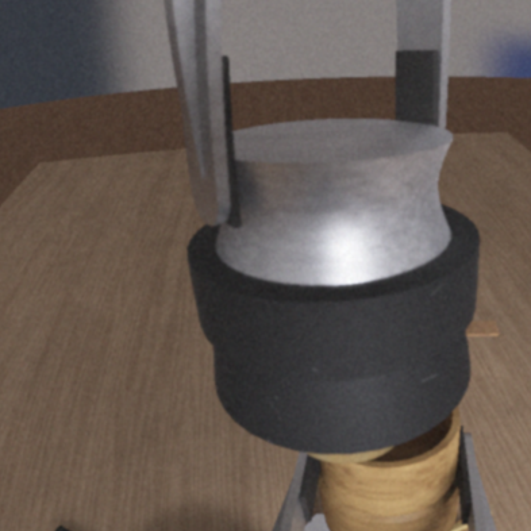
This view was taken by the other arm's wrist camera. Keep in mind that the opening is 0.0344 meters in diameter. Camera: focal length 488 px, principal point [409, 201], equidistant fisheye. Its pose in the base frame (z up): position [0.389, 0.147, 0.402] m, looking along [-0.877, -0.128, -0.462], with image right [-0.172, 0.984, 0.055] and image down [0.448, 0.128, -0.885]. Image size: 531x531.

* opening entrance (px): [386, 414]
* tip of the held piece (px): [347, 421]
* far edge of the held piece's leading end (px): [346, 386]
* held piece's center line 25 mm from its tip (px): [339, 339]
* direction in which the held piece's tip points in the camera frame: [0.00, 0.95, 0.30]
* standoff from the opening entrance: 3.3 mm
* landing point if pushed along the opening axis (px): [348, 430]
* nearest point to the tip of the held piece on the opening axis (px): [386, 405]
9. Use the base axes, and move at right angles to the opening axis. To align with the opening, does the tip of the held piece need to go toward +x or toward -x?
-x
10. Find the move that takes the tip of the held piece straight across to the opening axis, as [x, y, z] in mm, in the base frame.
[-8.1, 8.1, -0.7]
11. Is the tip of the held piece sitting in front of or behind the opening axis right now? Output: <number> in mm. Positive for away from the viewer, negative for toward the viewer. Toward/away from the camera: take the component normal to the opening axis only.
-5.6
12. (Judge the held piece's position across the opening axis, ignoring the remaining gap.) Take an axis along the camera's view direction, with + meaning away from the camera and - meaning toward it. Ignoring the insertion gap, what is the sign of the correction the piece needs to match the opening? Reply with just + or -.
+
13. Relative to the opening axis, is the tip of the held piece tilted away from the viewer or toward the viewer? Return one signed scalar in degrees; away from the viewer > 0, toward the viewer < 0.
0
